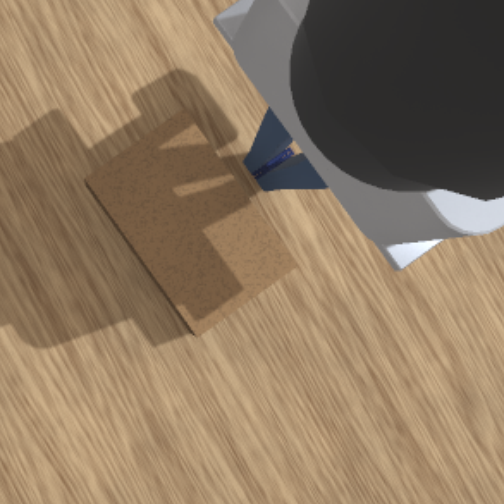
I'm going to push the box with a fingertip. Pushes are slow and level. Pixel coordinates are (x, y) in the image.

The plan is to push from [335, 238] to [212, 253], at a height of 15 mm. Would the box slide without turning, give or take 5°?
No
